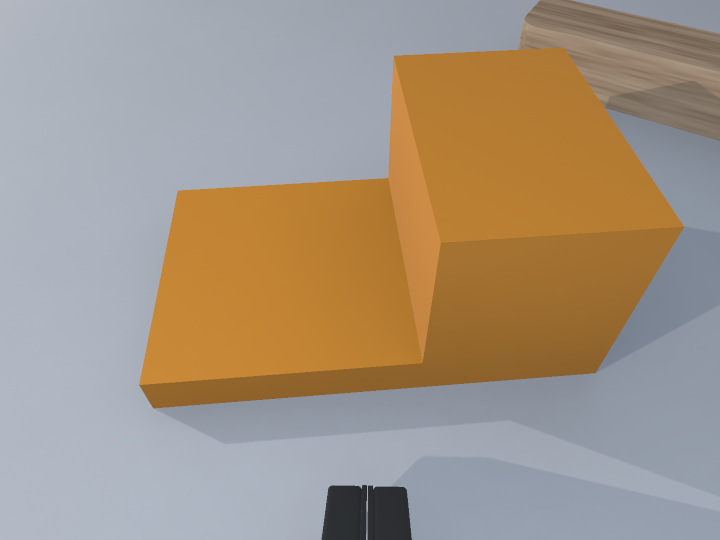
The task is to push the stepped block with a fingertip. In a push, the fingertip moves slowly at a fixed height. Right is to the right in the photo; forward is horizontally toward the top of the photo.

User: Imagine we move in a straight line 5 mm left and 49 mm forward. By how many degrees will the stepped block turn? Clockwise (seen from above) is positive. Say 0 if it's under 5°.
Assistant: 23
